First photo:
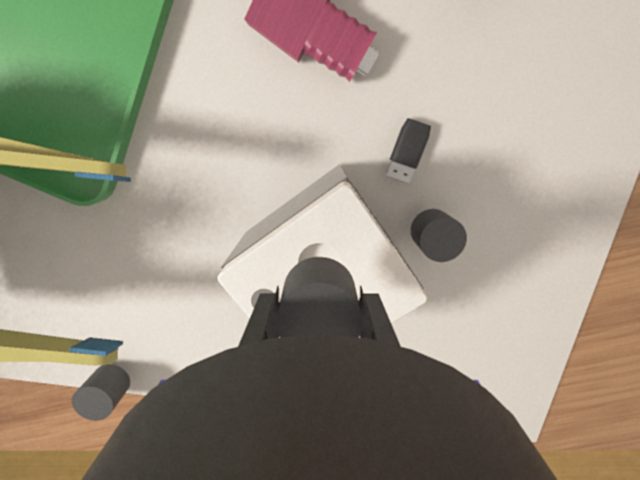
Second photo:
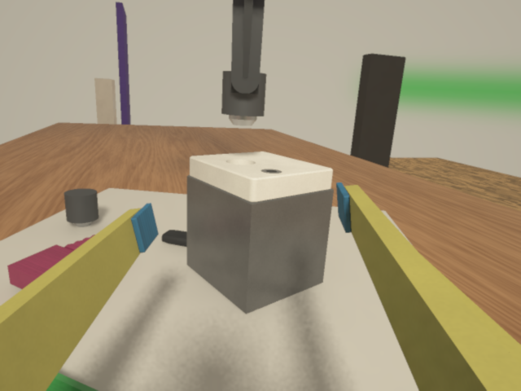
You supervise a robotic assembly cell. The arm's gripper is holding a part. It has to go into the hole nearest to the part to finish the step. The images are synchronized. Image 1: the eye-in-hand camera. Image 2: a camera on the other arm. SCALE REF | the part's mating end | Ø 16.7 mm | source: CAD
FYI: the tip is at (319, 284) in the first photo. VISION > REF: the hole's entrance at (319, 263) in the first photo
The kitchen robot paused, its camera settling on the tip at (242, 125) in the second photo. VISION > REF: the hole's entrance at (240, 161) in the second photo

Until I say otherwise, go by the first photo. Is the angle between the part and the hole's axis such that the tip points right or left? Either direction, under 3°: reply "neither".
neither
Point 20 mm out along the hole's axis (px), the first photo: (319, 281)
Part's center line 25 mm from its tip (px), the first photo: (319, 316)
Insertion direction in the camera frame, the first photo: [0.00, -0.29, 0.96]
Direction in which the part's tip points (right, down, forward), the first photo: [0.00, -0.29, 0.96]
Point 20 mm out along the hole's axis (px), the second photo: (242, 128)
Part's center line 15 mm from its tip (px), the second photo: (243, 98)
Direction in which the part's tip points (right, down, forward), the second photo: [-0.06, 0.96, 0.27]
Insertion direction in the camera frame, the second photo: [-0.06, 0.96, 0.27]
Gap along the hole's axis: 22 mm
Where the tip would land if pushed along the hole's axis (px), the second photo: (240, 161)
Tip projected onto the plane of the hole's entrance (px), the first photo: (319, 263)
